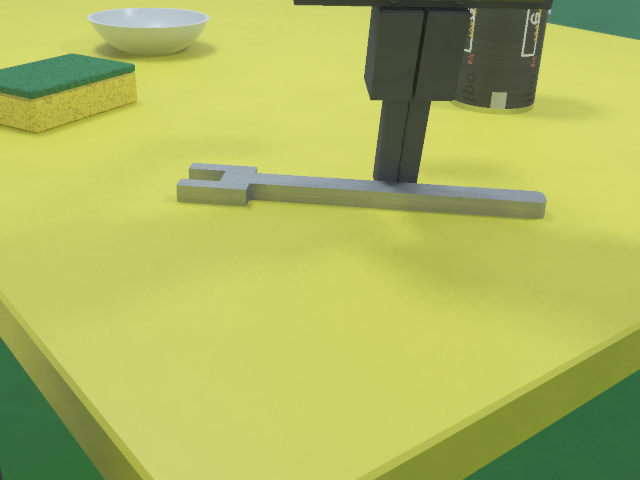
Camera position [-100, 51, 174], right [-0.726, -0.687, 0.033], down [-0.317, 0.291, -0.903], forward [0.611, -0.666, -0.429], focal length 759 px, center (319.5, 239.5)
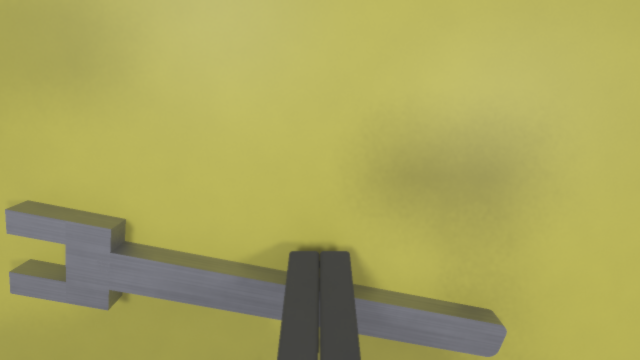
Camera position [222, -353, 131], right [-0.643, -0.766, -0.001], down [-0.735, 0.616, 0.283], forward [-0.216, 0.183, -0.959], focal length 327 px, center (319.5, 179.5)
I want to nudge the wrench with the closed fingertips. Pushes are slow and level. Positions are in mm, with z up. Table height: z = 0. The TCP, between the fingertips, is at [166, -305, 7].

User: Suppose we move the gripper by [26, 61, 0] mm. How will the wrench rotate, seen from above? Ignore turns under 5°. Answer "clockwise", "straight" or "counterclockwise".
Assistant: straight
